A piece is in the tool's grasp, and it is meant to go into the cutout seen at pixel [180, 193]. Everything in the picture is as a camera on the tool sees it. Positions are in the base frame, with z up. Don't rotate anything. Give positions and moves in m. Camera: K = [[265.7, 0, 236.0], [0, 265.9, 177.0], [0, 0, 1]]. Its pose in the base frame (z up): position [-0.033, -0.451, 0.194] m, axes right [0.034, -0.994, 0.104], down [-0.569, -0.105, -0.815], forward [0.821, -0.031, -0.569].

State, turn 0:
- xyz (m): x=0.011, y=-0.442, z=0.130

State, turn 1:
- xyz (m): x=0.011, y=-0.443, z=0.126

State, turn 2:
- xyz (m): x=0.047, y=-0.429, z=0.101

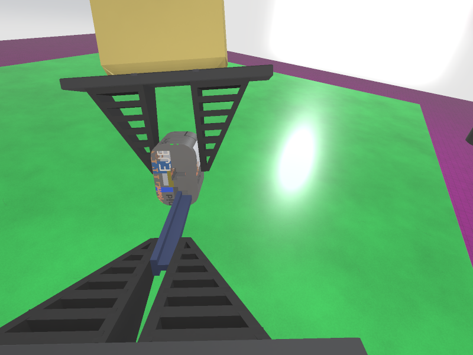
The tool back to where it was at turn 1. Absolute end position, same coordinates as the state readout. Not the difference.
x=0.011, y=-0.443, z=0.126
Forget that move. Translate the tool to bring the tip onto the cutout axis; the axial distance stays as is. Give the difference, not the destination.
x=0.000, y=0.004, z=-0.002
